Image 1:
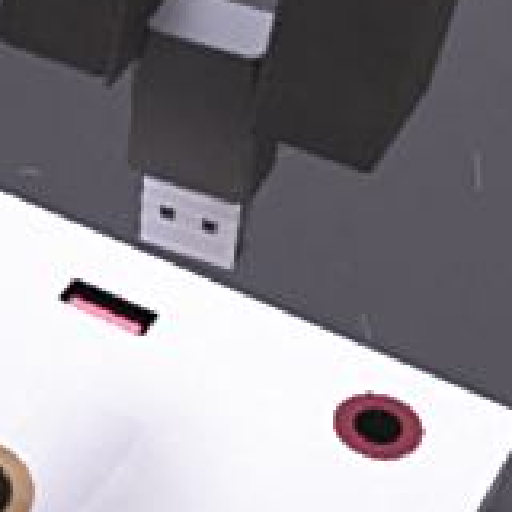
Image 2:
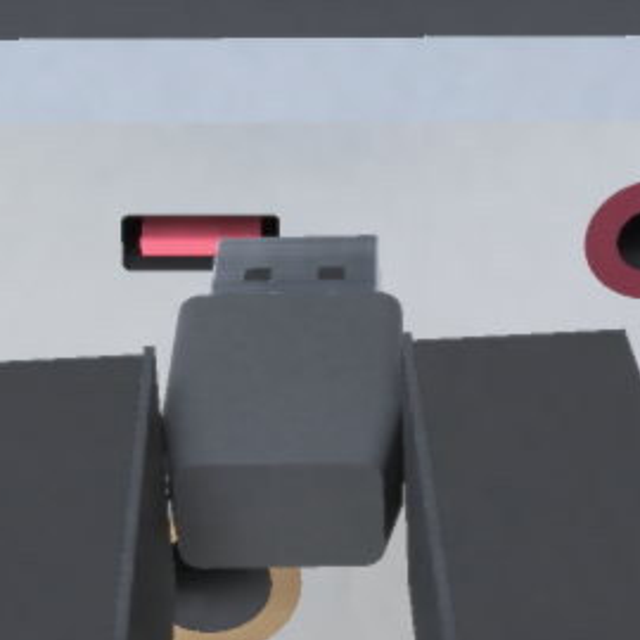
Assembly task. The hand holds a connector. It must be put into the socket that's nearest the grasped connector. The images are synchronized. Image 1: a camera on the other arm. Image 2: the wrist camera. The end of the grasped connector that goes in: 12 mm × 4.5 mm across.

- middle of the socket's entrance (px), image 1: (108, 306)
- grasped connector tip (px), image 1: (192, 244)
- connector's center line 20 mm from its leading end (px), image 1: (206, 110)
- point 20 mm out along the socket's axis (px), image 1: (125, 186)
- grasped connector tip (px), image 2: (299, 261)
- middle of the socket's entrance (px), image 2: (200, 242)
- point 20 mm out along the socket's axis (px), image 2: (195, 380)
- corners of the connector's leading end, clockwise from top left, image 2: (217, 236), (378, 233), (380, 285), (221, 288)
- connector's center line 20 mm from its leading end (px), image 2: (287, 411)
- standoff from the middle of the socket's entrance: 10.9 mm
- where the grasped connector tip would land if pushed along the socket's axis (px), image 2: (296, 191)
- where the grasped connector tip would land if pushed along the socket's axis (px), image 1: (180, 308)

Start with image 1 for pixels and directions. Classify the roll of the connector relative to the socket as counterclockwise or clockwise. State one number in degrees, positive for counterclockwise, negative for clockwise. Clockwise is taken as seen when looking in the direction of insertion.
3

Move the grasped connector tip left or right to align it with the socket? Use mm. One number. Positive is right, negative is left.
-8.8

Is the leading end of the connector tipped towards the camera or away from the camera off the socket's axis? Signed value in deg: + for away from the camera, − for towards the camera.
-1

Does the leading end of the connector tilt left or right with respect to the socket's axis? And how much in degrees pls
3° right

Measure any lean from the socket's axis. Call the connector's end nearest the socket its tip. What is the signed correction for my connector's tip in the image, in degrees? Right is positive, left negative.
-3°
